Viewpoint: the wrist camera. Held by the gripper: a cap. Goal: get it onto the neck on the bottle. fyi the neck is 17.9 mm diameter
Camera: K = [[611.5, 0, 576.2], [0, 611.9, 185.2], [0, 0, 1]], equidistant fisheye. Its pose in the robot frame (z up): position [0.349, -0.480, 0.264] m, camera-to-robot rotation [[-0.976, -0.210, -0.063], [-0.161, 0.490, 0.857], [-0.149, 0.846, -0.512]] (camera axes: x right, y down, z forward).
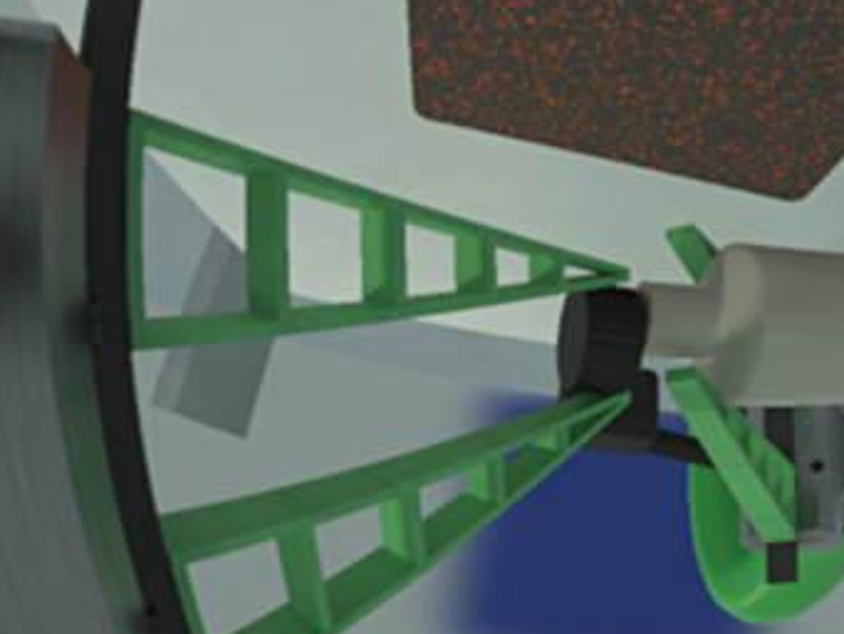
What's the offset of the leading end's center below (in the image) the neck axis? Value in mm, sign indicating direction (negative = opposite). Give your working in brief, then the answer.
Leading end at (625, 341), neck at (638, 319)
Gap along the axis ≈ 3.9 mm
Pushed straight on, it lands at (641, 342)
Its miss has a component of 22.9 px toward the bottom of the picture
Scale that way ≈ 4.32 px/mm
Offset = 22.9 / 4.32 = 5.3 mm
So: 5.3
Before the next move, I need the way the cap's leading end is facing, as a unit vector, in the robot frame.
[-0.98, 0.13, -0.12]
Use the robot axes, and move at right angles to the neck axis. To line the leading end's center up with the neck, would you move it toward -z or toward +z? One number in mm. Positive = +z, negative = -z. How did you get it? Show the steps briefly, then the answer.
Move toward the bottom of the picture ≈ -5.3 mm, along [-0.11, 0.29, 0.95]
Move away from the viewer ≈ 3.6 mm, along [0.10, 0.95, -0.28]
z: -5.3 × 0.95 + 3.6 × -0.28 = -6.0 mm
So: -6.0
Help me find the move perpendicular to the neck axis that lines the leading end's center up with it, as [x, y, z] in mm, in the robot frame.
[0.9, 1.8, -6.0]
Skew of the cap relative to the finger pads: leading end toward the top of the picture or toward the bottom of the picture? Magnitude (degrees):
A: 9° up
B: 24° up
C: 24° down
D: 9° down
D
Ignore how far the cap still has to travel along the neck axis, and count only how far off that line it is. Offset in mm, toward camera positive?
3.6 mm
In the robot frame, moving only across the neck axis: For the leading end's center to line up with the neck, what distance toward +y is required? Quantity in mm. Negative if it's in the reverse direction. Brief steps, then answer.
Move toward the bottom of the picture ≈ -5.3 mm, along [-0.11, 0.29, 0.95]
Move away from the viewer ≈ 3.6 mm, along [0.10, 0.95, -0.28]
y: -5.3 × 0.29 + 3.6 × 0.95 = 1.9 mm
So: 1.9
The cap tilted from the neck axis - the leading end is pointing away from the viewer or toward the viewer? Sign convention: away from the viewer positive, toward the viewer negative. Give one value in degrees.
4
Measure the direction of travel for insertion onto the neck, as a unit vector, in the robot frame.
[-0.99, 0.06, -0.13]
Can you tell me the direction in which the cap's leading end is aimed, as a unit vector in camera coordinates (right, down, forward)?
[0.96, 0.16, 0.24]
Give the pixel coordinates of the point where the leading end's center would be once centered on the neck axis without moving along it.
(622, 317)
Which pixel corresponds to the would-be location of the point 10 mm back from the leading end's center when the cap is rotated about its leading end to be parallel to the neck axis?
(581, 338)
